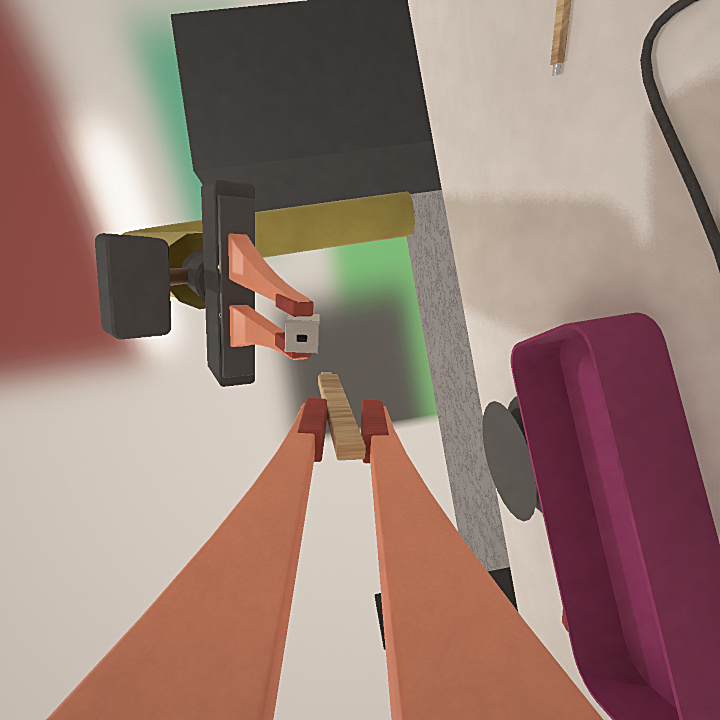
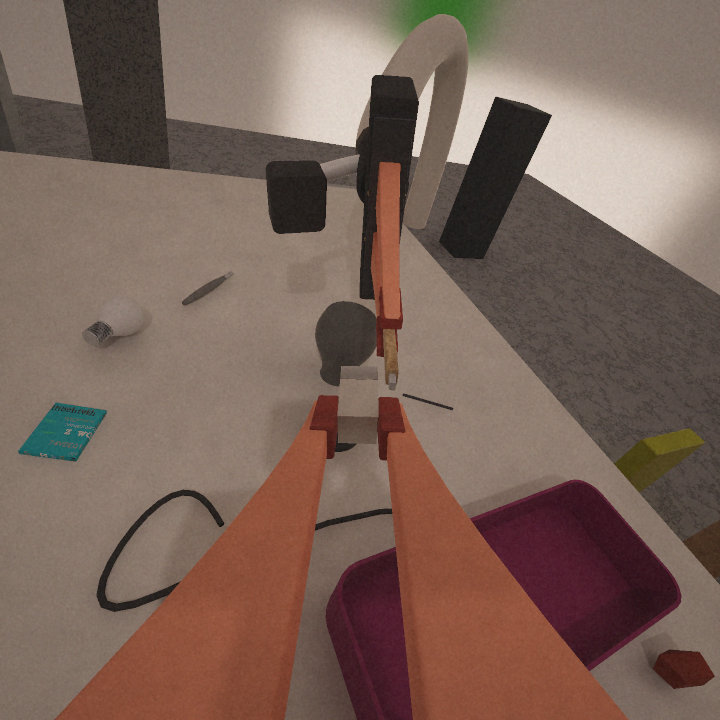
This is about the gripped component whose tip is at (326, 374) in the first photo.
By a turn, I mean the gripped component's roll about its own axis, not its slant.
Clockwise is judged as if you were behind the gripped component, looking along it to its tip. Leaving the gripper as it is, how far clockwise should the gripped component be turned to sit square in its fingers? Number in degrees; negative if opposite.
-1
